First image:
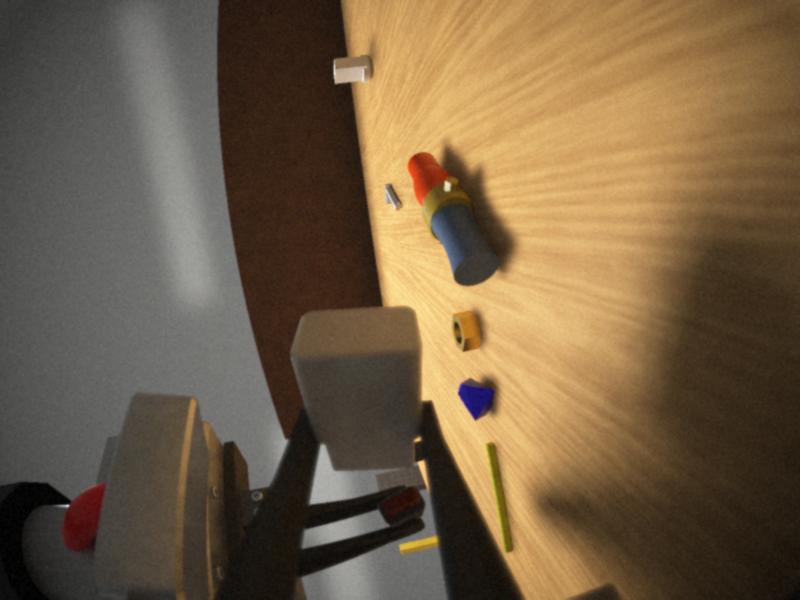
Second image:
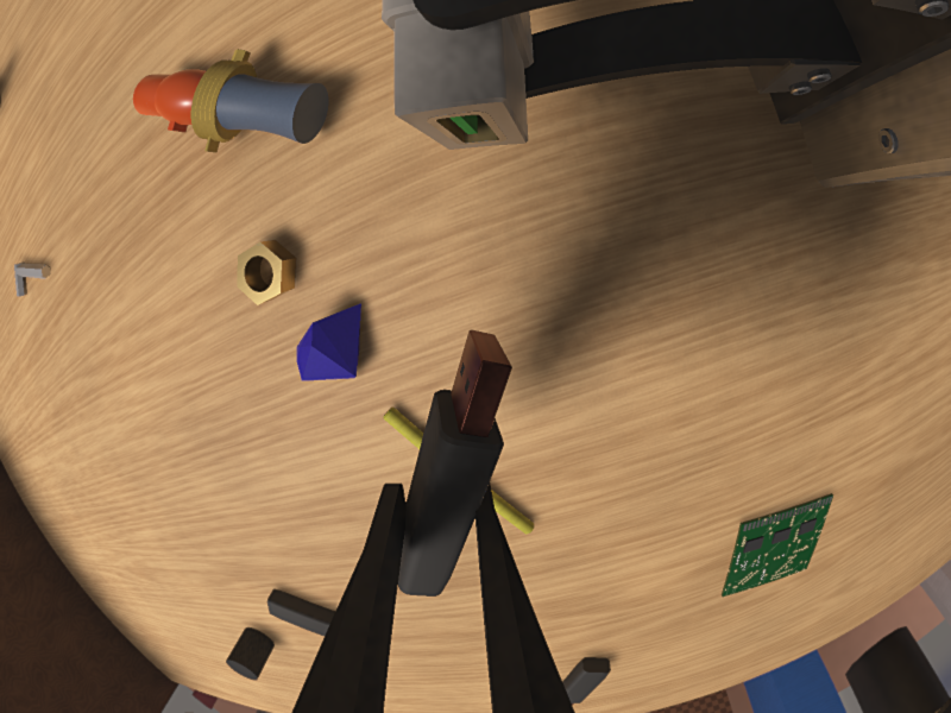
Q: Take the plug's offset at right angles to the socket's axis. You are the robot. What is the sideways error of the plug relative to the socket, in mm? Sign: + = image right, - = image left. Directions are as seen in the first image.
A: +6 mm

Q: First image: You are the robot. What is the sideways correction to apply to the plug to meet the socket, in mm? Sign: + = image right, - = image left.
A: -6 mm

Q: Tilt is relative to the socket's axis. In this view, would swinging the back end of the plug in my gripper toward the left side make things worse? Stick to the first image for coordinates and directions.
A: No

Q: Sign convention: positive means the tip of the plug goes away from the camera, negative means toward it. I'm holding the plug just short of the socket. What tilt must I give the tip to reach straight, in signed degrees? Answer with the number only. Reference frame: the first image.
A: 19
